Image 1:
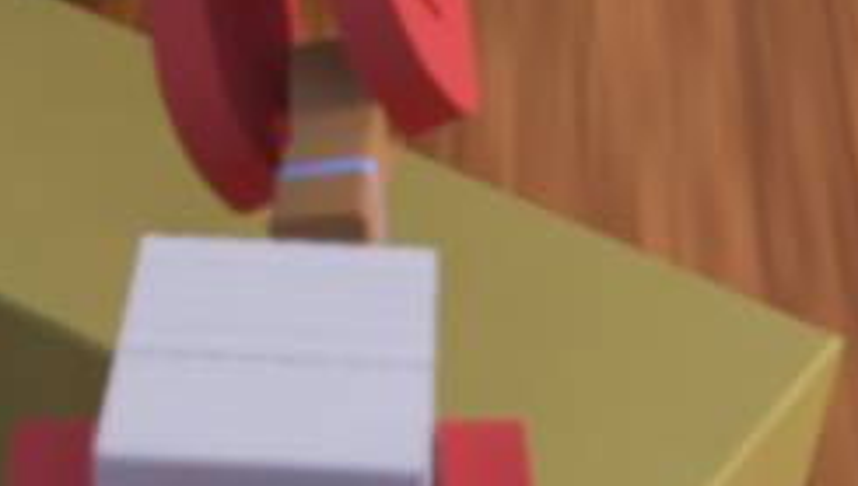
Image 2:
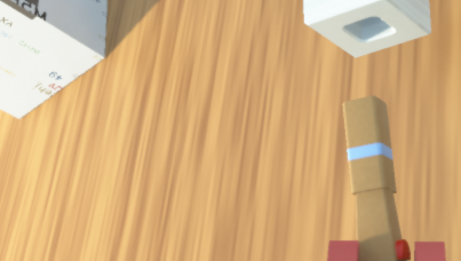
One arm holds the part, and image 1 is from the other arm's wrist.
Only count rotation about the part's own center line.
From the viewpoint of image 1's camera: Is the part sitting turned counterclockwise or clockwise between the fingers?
Clockwise
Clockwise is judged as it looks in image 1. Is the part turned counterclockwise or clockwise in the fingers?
Clockwise
